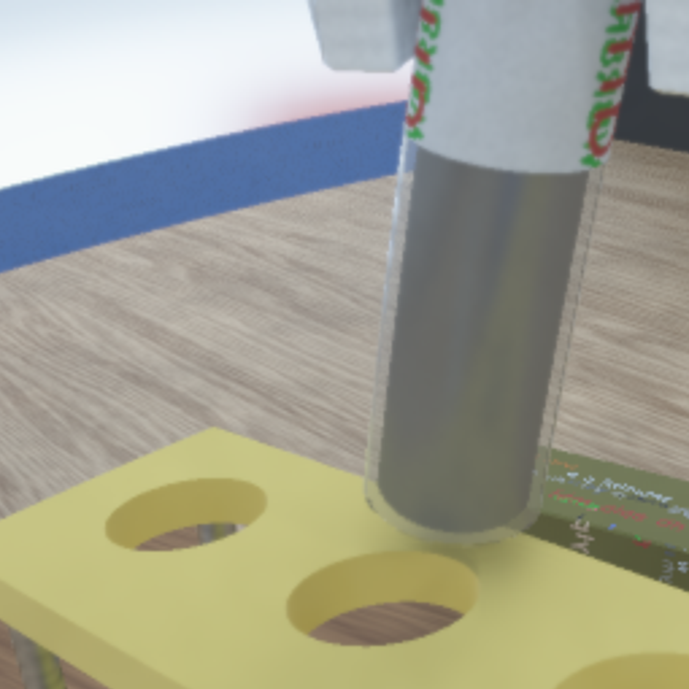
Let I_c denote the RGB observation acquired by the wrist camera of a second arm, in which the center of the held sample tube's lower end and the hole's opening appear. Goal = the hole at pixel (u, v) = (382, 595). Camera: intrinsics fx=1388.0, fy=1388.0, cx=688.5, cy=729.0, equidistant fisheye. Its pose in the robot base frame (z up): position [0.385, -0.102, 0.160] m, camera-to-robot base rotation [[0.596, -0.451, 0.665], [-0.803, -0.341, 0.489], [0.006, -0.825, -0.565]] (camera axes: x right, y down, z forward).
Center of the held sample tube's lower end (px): [451, 502]
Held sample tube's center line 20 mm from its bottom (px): [477, 319]
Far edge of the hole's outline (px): [380, 552]
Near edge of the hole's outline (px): [385, 645]
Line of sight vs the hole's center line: 62°
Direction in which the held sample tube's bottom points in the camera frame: [-0.21, 0.75, 0.63]
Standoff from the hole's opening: 0.40 cm
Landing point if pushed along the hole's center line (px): [454, 538]
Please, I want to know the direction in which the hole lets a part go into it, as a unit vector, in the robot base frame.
[0.00, 0.00, -1.00]
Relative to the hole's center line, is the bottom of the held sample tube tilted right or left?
Left
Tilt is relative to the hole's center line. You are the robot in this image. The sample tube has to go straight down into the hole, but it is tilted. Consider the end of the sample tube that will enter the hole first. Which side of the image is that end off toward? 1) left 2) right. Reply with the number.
1
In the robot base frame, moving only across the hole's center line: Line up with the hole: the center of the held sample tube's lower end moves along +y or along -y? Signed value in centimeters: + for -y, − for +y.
0.29
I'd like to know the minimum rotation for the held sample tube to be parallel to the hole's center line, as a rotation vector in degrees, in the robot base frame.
[-13, -2, 0]
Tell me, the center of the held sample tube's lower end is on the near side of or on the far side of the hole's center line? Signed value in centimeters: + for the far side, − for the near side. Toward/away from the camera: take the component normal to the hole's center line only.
1.04
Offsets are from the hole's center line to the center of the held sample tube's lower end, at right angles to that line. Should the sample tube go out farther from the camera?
No
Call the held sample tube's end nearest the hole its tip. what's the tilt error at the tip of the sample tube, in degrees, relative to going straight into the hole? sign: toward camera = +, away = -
-8°
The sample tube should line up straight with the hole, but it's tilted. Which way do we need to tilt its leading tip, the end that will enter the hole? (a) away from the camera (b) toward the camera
b
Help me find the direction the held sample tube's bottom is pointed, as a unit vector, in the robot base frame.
[-0.04, 0.22, -0.97]
